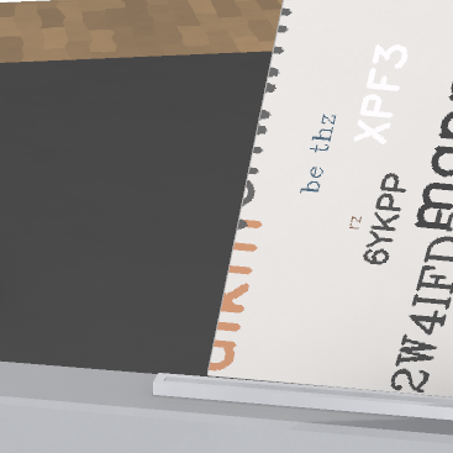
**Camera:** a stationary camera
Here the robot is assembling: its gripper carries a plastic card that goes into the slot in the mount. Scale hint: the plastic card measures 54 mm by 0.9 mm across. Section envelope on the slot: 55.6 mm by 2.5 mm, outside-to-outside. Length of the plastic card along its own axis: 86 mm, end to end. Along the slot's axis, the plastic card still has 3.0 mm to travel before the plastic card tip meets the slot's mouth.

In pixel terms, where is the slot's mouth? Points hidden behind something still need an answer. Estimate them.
(316, 391)
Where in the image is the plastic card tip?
(358, 388)
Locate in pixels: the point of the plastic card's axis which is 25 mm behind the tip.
(391, 264)
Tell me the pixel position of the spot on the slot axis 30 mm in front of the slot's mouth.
(327, 229)
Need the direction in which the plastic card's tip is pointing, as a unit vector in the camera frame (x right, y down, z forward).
[-0.11, 0.82, 0.56]
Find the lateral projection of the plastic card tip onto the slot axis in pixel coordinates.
(317, 375)
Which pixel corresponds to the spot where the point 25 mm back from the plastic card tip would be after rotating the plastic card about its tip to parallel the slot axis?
(368, 250)
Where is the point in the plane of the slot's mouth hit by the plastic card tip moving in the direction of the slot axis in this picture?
(357, 404)
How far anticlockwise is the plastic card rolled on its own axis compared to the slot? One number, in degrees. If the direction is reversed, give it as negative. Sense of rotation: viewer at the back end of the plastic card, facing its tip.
16
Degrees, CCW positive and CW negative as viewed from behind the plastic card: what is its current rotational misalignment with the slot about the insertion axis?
16°
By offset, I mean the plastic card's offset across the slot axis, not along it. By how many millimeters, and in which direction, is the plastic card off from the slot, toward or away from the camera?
5.9 mm toward the camera
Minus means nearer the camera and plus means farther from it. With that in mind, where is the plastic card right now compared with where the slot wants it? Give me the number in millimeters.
-5.9 mm
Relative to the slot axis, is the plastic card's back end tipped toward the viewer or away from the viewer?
toward
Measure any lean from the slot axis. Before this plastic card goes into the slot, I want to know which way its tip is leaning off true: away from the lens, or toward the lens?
Away from the lens
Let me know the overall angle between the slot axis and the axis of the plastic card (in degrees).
15
